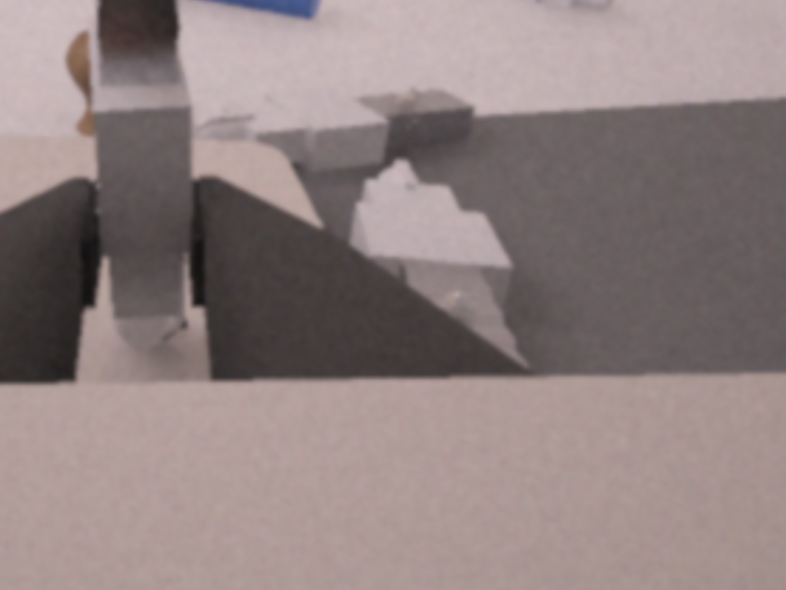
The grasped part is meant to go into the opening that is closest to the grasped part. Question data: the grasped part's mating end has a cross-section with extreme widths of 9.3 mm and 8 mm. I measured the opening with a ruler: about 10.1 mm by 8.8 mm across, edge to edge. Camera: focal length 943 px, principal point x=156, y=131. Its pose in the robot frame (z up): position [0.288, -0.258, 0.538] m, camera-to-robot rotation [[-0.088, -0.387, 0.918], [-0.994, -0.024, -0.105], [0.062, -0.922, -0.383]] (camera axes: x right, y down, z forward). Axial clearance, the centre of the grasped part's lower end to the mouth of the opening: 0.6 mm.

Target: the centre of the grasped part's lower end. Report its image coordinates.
x=143, y=335
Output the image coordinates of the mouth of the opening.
x=145, y=323
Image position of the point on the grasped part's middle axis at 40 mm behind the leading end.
x=135, y=60
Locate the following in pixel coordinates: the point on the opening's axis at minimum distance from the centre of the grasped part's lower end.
x=146, y=319
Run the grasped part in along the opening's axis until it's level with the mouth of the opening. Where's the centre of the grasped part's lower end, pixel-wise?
x=142, y=339
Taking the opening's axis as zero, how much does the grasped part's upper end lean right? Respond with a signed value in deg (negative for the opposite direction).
-4
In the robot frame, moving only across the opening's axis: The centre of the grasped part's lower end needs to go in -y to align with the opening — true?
Yes
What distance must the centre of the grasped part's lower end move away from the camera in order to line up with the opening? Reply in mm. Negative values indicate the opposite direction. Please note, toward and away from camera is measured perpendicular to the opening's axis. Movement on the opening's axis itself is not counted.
3.7
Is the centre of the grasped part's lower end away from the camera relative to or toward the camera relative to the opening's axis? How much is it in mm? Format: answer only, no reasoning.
Toward, 3.7 mm
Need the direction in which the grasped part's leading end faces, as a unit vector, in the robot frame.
[0.15, -0.09, -0.98]
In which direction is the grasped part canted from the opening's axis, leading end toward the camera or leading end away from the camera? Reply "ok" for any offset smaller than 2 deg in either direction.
Away
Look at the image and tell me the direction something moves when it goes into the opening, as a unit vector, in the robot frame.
[0.00, 0.00, -1.00]
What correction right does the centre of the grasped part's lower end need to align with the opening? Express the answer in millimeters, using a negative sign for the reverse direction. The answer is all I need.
0.3
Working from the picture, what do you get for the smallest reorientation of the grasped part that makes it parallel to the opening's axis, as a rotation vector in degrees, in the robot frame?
[5, 9, 0]
